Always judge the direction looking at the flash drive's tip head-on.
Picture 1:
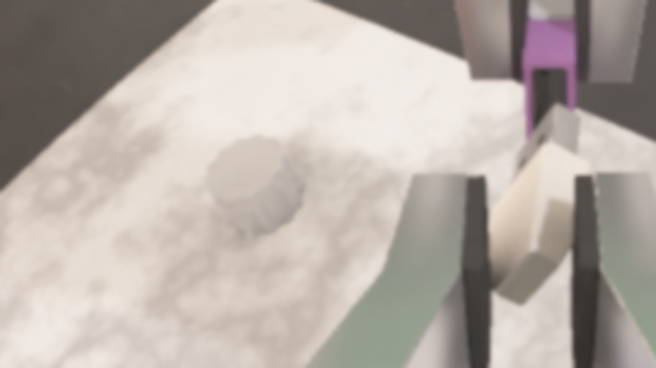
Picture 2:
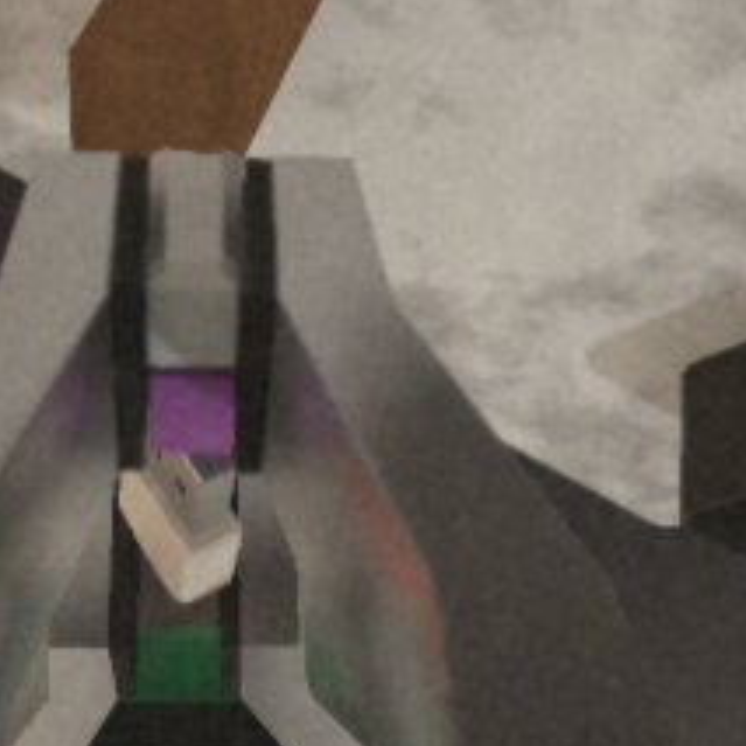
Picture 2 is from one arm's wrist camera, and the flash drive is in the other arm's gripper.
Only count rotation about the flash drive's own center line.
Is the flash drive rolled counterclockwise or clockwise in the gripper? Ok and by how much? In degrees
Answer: 31 degrees counterclockwise
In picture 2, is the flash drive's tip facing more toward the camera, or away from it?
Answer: toward
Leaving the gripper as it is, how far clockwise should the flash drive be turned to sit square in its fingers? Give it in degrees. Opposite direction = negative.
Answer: 31
